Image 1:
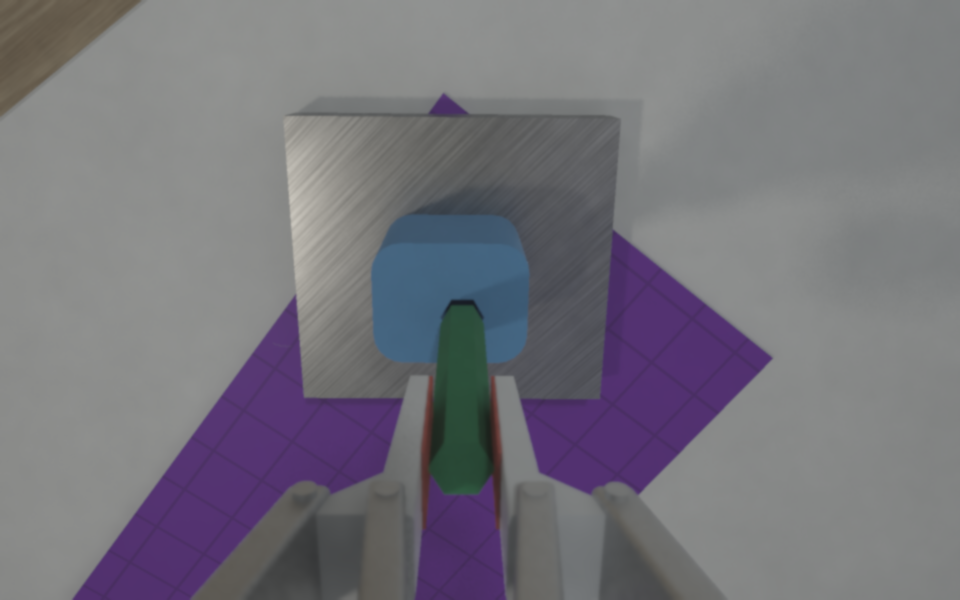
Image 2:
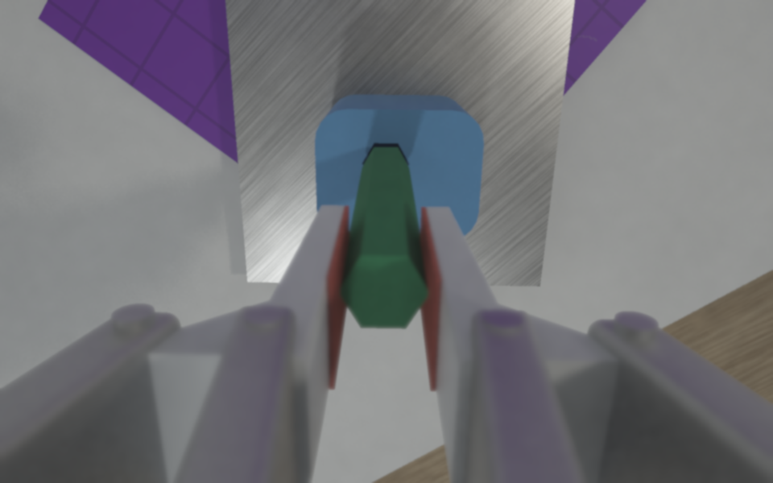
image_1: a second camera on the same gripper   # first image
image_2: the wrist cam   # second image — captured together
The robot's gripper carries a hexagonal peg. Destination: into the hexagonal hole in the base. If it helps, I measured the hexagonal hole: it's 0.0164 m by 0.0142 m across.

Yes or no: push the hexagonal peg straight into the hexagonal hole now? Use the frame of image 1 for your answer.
Yes. It's lined up and straight, so guide it straight in.
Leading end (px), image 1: x=462, y=323
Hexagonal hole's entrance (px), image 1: x=462, y=317
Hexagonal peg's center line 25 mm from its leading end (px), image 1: x=462, y=349
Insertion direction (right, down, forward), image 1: [-0.01, -0.32, 0.95]
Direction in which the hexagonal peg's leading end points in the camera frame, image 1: [-0.01, -0.32, 0.95]
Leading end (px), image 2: x=385, y=167
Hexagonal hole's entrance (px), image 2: x=385, y=163
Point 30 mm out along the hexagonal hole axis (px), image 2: x=385, y=185
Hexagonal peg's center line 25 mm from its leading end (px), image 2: x=385, y=186
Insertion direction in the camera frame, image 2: [0.01, -0.35, 0.94]
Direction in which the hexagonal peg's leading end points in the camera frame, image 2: [0.01, -0.35, 0.94]
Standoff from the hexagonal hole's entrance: 6.3 mm
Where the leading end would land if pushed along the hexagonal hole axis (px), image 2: x=385, y=163
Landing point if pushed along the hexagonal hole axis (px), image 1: x=462, y=317

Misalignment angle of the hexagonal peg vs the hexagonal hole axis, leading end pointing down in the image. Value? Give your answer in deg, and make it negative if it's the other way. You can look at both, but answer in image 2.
0
